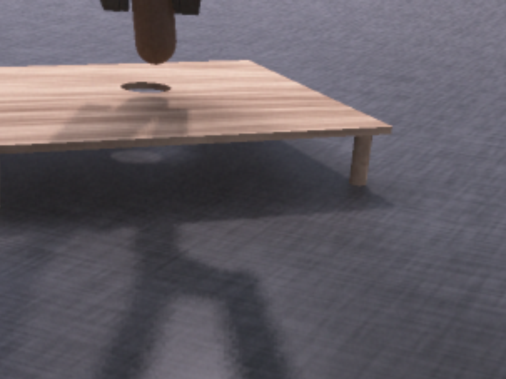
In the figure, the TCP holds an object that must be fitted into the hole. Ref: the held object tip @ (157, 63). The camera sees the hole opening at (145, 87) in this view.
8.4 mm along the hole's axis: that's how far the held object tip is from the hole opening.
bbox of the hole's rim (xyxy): [120, 82, 171, 92]
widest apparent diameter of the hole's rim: 51 px
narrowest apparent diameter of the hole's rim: 10 px
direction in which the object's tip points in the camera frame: [0.09, 0.90, 0.43]
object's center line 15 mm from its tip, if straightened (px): (159, 12)
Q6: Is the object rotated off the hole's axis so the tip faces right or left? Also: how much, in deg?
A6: right, 7°
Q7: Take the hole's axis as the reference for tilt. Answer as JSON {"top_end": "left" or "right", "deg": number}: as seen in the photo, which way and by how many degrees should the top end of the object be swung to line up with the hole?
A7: {"top_end": "right", "deg": 7}
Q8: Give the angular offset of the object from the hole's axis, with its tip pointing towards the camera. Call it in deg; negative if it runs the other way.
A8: 1
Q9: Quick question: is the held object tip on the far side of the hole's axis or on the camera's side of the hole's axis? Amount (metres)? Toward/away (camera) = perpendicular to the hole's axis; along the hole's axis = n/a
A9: Hard to tell from this view: somewhere between 0.0100 m to the camera's side and 0.0010 m to the far side. I'd look again from closer, or from another side.
